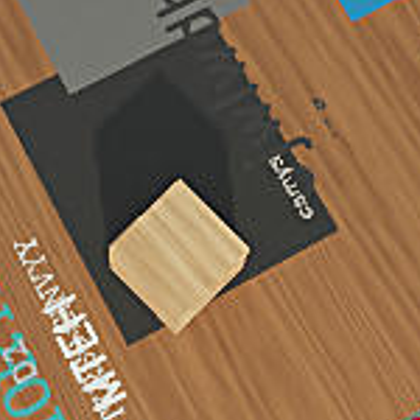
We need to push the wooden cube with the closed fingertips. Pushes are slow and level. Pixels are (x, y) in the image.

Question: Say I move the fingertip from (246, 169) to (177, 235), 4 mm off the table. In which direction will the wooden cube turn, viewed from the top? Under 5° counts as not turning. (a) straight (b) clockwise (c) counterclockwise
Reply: c
